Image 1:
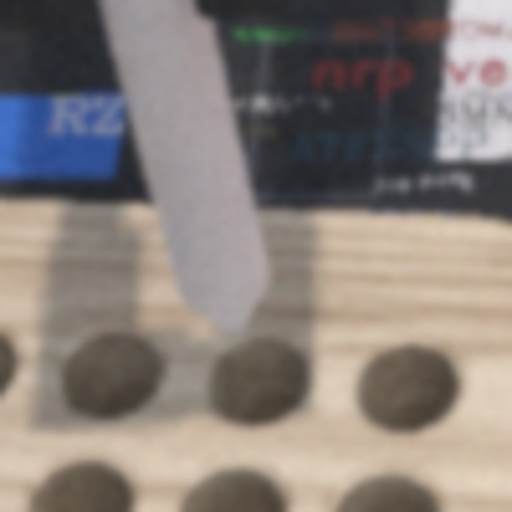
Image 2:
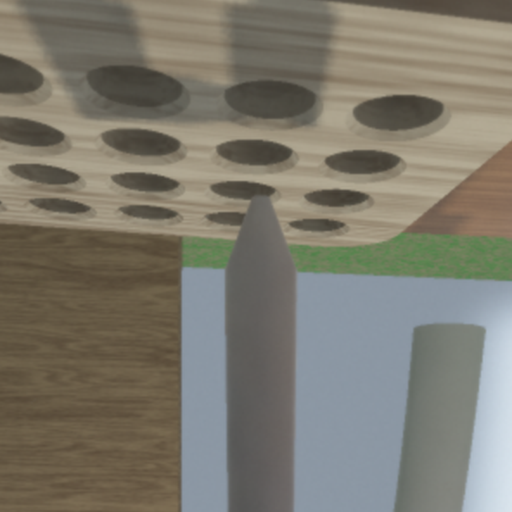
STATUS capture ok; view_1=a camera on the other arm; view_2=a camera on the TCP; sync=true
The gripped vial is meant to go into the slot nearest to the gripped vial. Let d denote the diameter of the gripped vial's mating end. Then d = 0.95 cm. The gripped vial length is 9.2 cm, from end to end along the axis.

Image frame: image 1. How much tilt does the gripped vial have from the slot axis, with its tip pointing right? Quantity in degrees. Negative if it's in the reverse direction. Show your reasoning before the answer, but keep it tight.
Tip at (233, 324)
50 mm back along its center line: (159, 22)
If it were straight, that would be at (141, 22)
The difference has a component of 17.0 px right
At about 10.87 px/mm, that's 17.0 / 10.87 = 1.6 mm
Its back end leans asin(1.6 / 50) = 2° that way, so its tip points left
Final answer: -2
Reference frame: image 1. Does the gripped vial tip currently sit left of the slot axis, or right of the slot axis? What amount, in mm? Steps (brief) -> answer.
Tip at (233, 324), slot at (256, 376)
Gap along the axis ≈ 10.1 mm
Pushed straight in, it lands at (249, 377)
Its miss has a component of 6.8 px left
Scale that way ≈ 9.42 px/mm
Offset = 6.8 / 9.42 = 0.7 mm
Final answer: 0.7 mm left
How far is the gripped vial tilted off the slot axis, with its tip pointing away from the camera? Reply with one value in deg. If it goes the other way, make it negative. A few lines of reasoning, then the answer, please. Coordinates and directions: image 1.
Tip at (233, 324)
50 mm back along its center line: (159, 22)
If it were straight, that would be at (141, 22)
The difference has a component of 4.4 px closer to the camera
At about 8.13 px/mm, that's 4.4 / 8.13 = 0.5 mm
Its back end leans asin(0.5 / 50) = 1° that way, so its tip points farther from the camera
Final answer: +1
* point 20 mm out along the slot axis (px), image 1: (224, 269)
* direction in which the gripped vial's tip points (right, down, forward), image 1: [0.07, 0.64, 0.77]
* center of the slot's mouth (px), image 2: (269, 107)
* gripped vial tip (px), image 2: (260, 198)
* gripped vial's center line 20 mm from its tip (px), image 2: (260, 364)
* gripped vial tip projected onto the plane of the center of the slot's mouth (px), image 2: (263, 107)
